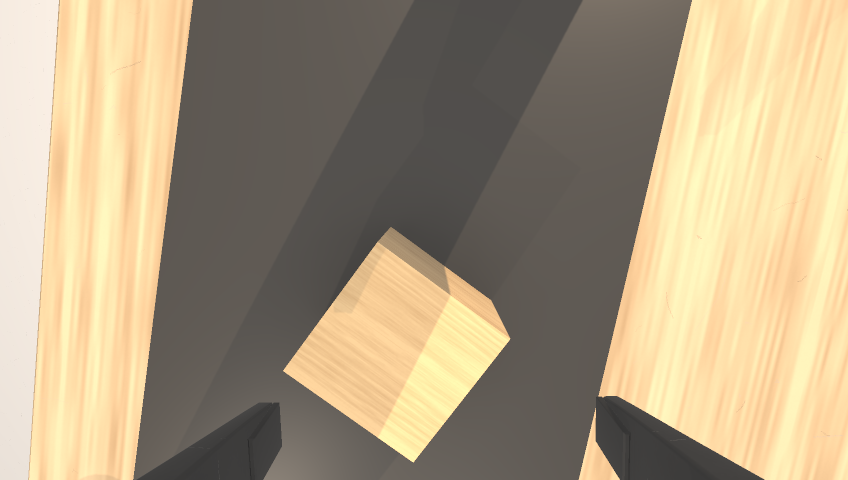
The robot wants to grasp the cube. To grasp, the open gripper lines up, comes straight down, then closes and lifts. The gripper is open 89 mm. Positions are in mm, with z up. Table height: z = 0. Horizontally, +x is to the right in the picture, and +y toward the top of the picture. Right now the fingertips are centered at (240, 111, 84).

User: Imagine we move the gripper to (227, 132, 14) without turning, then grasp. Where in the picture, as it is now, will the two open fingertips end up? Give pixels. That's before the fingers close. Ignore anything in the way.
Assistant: (299, 294) and (512, 289)

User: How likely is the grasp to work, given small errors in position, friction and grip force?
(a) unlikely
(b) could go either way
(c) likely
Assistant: c

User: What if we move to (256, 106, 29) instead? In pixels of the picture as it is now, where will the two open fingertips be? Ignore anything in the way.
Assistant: (364, 367) and (591, 363)

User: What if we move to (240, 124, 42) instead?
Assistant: (313, 335) and (559, 330)

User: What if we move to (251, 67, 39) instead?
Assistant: (349, 475) and (583, 472)

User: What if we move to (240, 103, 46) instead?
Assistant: (312, 394) and (560, 389)
